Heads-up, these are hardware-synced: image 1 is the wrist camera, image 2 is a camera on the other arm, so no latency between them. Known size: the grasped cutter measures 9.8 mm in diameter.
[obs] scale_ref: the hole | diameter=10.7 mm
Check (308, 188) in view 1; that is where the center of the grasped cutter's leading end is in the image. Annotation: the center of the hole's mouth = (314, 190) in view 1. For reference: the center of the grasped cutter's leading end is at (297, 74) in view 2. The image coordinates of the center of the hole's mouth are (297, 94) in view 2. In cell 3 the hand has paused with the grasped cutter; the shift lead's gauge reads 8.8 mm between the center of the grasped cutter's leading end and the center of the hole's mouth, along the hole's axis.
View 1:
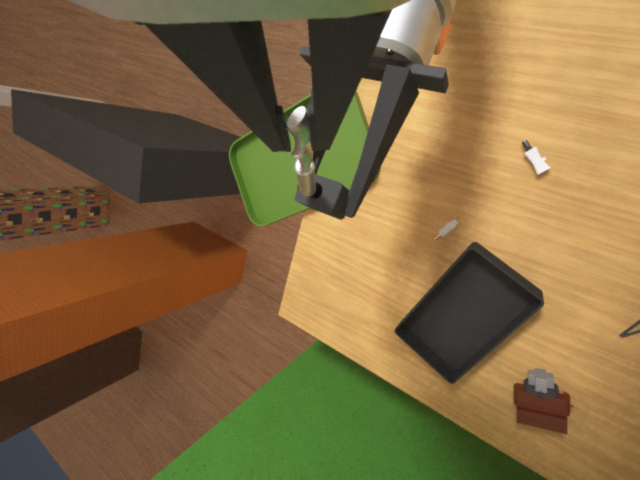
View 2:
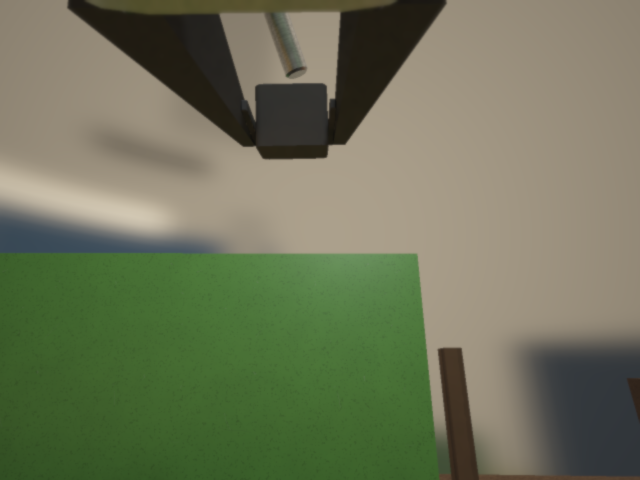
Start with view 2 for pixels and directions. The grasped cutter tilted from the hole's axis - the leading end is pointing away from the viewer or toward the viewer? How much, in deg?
Away, 10°

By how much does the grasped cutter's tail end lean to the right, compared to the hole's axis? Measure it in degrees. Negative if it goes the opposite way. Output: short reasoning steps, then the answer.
Leading end at (297, 74)
20 mm back along its center line: (280, 25)
If it were straight, that would be at (296, 27)
The difference has a component of 15.9 px to the left
At about 2.44 px/mm, that's 15.9 / 2.44 = 6.5 mm
Its tail end leans asin(6.5 / 20) = 19° that way, so its leading end points to the right
Answer: -19

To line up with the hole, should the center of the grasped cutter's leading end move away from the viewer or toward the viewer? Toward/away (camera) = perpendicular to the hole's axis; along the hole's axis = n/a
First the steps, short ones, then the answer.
View 2: leading end at (297, 74), hole at (297, 94)
View 1: leading end at (308, 188), hole at (314, 190)
Let g be the gap along the axis, d the offset away from view 2's camera, and s the offset to the right in view 2
s ≈ 0.2 mm
In view 2 it looks 7.5 mm out along the axis: 0.91 g - 0.42 d = 7.5
In view 1 it looks 1.2 mm across the axis (down is positive): 0.97 d + 0.24 s = 1.2
Solving: g = 8.8 mm, d = 1.2 mm
Answer: Toward
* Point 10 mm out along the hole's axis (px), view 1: (308, 186)
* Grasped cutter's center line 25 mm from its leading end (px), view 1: (305, 174)
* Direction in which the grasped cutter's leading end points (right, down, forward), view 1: [0.01, 0.17, 0.99]
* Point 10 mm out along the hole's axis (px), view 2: (296, 70)
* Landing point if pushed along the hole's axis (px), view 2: (297, 95)
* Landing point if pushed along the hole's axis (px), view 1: (313, 192)

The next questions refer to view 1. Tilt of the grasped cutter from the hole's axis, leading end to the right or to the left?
Left

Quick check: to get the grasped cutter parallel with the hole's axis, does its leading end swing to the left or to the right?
Right

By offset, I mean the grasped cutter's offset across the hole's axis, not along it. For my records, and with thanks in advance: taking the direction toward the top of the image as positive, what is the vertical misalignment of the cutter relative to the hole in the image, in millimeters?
-1.0 mm

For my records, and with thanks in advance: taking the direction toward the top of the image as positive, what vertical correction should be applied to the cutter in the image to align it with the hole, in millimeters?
+1.0 mm
